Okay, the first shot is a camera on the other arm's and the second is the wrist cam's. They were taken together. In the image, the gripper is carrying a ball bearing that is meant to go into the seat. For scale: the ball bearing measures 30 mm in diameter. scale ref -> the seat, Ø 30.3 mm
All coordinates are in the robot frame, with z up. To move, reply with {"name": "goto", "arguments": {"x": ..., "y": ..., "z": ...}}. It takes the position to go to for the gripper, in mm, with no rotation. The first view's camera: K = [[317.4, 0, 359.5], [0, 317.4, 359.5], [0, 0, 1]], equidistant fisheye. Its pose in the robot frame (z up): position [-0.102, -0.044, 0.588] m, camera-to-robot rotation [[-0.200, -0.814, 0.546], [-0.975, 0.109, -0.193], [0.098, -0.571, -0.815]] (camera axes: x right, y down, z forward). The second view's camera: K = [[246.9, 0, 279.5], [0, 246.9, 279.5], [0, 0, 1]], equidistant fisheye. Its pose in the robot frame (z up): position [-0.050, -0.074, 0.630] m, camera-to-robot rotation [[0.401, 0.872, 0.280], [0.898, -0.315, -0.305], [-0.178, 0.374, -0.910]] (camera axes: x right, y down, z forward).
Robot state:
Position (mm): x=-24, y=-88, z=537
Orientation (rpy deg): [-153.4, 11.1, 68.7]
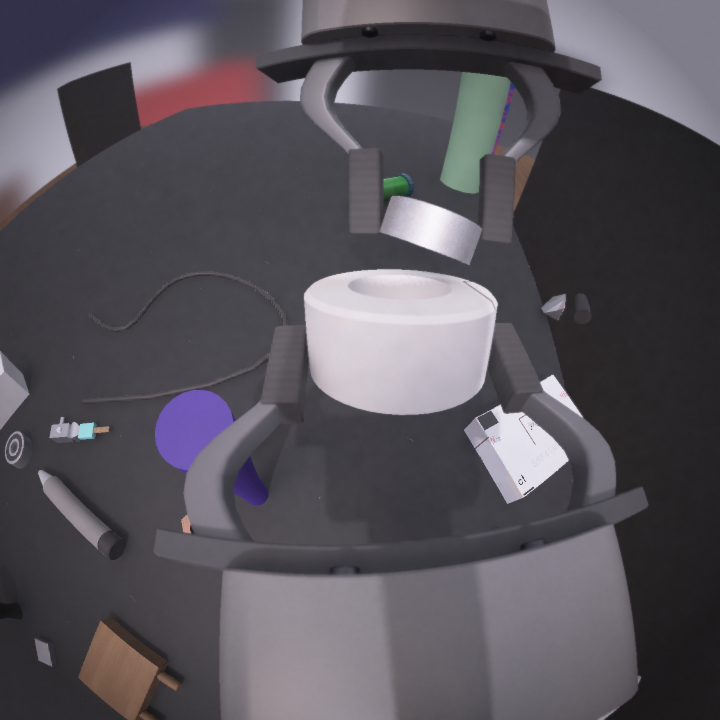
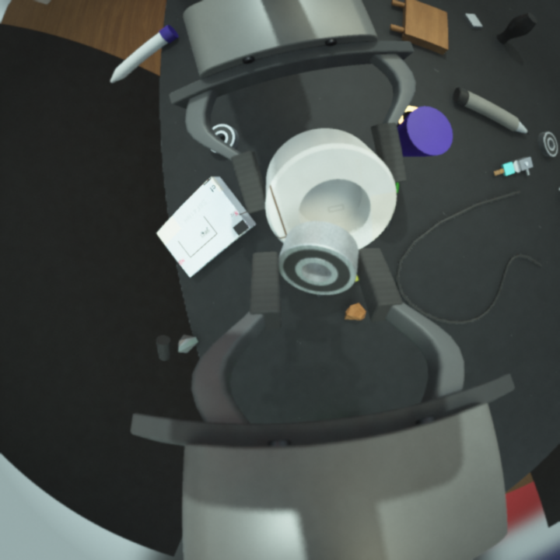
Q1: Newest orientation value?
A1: [-153.4, 11.1, 68.7]
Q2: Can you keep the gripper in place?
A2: {"name": "goto", "arguments": {"x": -24, "y": -88, "z": 537}}
